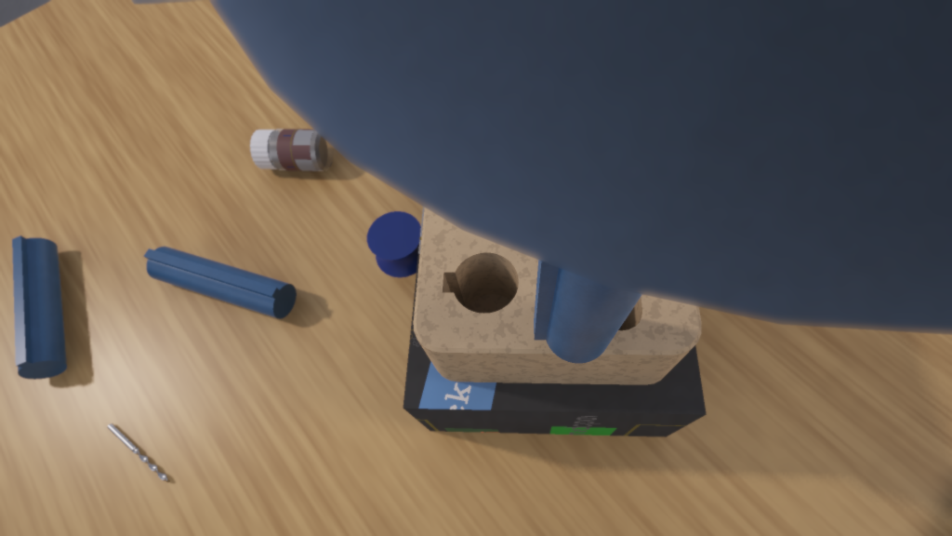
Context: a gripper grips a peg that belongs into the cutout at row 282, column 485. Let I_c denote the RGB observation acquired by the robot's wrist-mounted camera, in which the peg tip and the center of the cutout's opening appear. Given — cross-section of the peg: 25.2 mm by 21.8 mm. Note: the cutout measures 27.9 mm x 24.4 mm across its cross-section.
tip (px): [577, 330]
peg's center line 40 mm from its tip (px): [592, 290]
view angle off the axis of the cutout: 25°
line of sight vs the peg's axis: 16°
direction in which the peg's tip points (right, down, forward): [0.08, 0.37, 0.92]
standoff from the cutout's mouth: 5.3 mm
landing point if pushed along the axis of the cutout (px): [575, 335]

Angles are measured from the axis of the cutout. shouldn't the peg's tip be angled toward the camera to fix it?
yes

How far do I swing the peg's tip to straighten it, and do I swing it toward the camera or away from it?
4°, toward the camera

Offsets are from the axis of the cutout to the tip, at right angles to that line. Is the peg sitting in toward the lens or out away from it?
in

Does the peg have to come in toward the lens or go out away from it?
out
